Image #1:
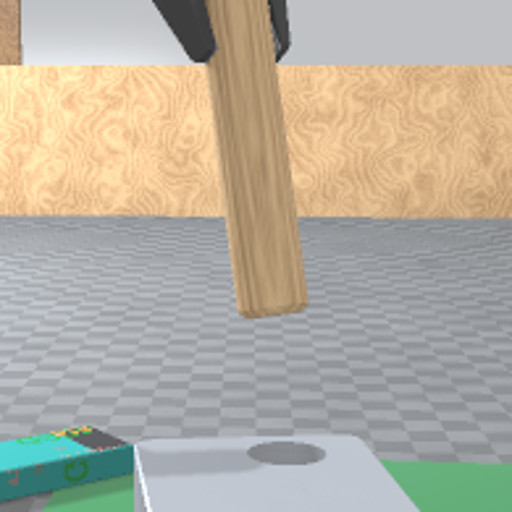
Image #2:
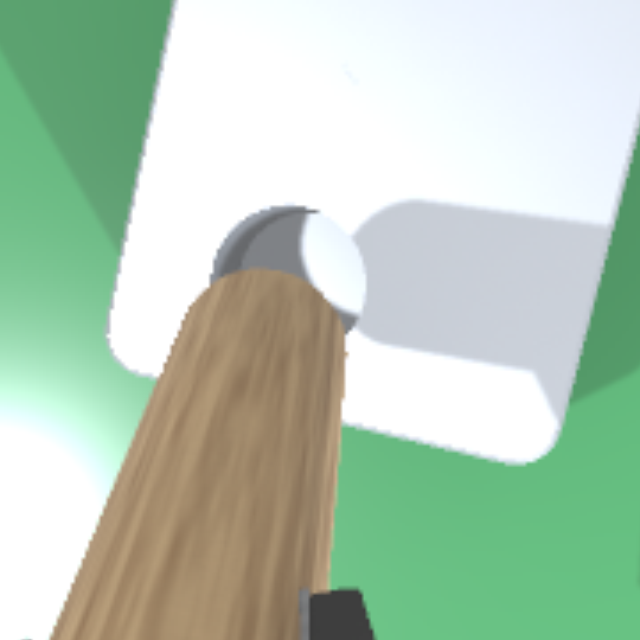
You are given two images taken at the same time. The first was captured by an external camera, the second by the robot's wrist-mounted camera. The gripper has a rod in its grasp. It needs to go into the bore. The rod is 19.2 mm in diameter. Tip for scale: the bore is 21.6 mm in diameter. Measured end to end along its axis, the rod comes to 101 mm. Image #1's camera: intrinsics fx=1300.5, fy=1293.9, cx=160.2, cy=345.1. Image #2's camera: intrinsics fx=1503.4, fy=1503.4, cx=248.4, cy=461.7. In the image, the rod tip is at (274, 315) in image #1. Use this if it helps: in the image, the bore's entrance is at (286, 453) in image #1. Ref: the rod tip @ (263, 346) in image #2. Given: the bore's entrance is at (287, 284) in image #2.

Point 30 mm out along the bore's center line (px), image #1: (288, 345)
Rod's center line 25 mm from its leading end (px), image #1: (261, 223)
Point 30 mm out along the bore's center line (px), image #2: (257, 287)
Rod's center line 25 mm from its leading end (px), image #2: (243, 428)
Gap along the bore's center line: 37.1 mm
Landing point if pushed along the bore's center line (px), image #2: (298, 332)
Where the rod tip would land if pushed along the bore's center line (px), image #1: (271, 446)
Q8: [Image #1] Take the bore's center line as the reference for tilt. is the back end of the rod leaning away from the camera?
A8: yes
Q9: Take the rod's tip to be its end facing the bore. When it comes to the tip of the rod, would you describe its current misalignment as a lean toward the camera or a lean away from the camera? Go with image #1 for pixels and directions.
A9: Toward
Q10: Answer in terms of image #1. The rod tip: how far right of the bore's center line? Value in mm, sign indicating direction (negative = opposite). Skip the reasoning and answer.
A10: -4.0
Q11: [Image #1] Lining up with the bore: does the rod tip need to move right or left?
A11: Right
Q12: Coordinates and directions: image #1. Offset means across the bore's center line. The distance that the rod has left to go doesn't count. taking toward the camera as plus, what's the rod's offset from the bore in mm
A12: -5.4 mm
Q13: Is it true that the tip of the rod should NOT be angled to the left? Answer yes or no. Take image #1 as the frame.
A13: no
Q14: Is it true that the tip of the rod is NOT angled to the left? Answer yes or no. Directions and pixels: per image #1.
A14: yes
